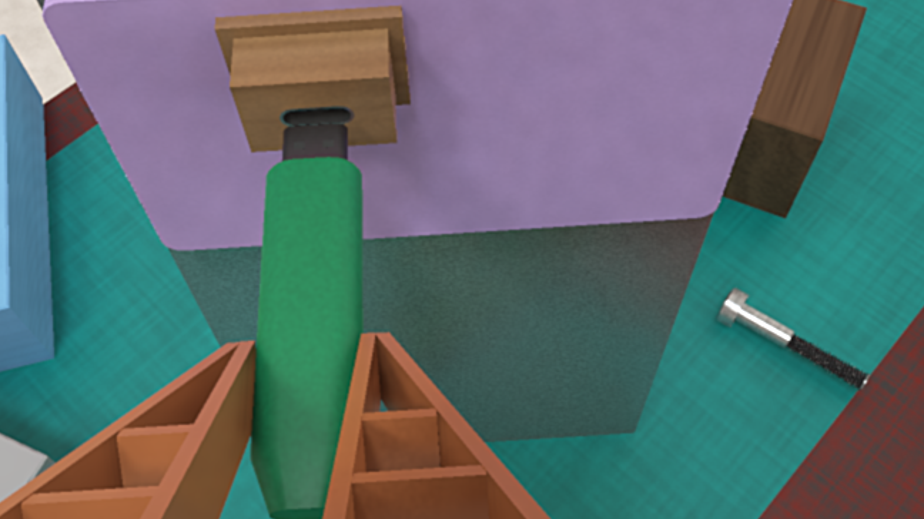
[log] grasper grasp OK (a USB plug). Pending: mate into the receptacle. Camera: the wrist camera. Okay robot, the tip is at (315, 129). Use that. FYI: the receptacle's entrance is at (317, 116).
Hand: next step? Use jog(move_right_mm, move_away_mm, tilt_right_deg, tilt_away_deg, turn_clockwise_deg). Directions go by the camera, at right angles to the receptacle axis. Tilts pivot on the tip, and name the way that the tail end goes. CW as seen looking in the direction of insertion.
jog(0.1, 0.0, 0, 0, 0)

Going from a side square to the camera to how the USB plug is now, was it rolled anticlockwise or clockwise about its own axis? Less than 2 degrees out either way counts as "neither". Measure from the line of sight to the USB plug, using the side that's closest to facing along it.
anticlockwise

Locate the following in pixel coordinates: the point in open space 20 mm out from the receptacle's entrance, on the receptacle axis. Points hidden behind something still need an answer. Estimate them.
(314, 250)

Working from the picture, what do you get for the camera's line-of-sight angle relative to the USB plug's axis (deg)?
53 degrees

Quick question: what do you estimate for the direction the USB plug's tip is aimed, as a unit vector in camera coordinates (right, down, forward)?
[-0.05, -0.83, 0.55]

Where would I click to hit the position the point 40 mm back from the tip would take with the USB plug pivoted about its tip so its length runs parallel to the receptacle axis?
(309, 431)

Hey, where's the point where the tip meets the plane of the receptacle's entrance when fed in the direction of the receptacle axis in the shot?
(316, 116)
